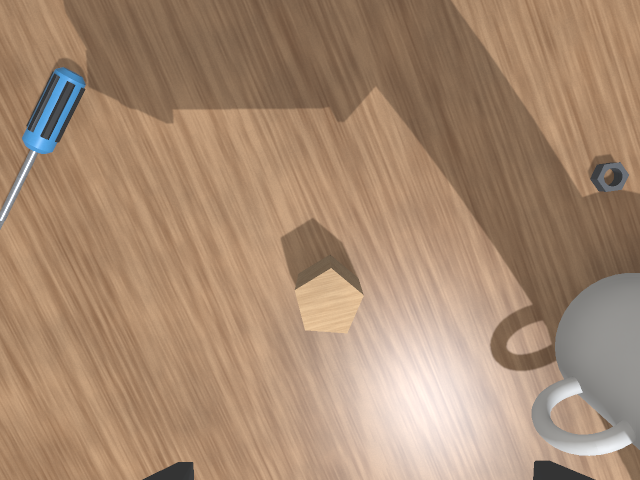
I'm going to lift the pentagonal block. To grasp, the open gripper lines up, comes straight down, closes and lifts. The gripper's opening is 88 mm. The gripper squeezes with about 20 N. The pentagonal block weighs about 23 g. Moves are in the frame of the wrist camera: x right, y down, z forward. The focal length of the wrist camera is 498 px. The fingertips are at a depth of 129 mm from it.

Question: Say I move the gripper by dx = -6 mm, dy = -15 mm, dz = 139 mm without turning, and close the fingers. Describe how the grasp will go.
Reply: The fingers miss it, and close on air.

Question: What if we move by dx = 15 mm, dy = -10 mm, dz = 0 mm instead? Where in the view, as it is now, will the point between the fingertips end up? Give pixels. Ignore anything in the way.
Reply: (421, 431)
